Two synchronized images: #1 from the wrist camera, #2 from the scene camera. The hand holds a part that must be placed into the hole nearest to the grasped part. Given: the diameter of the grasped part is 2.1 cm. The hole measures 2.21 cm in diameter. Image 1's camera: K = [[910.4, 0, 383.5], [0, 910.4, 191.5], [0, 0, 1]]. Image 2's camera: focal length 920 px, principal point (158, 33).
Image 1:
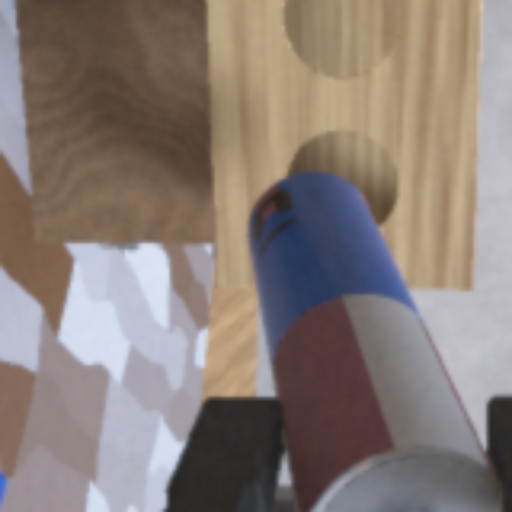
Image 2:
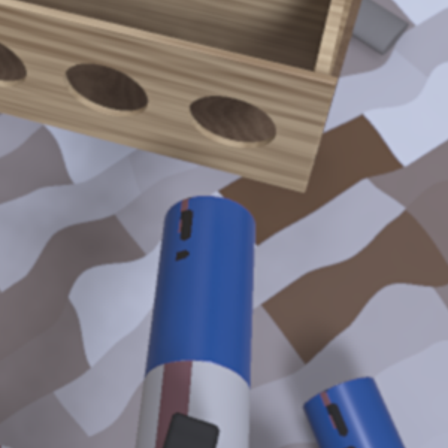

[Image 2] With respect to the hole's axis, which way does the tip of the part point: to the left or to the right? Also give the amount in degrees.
9° left
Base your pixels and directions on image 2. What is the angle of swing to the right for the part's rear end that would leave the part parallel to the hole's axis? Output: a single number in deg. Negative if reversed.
-9
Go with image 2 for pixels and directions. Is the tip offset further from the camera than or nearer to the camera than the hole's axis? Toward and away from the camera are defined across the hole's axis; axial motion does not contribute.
Further
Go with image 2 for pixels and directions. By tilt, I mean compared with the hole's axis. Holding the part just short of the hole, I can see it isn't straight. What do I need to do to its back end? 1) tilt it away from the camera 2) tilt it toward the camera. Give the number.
1
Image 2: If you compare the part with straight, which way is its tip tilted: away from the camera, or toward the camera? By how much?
Away from the camera, 14 degrees
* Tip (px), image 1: (309, 228)
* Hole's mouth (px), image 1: (342, 186)
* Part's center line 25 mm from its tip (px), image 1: (334, 303)
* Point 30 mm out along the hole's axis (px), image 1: (331, 228)
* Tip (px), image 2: (209, 224)
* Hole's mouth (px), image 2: (231, 122)
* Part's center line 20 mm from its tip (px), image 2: (203, 299)
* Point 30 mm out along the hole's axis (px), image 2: (199, 233)
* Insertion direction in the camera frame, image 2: [0.28, -0.77, 0.57]
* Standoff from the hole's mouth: 25 mm
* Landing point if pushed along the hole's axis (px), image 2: (235, 132)
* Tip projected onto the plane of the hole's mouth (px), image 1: (321, 192)
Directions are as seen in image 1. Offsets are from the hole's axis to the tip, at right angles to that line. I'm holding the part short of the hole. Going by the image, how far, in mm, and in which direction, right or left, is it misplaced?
4 mm, left
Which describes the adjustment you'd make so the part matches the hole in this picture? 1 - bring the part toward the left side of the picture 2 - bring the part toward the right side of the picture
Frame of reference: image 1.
2
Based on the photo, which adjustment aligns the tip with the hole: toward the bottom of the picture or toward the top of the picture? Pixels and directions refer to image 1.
Up
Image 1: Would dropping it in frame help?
No
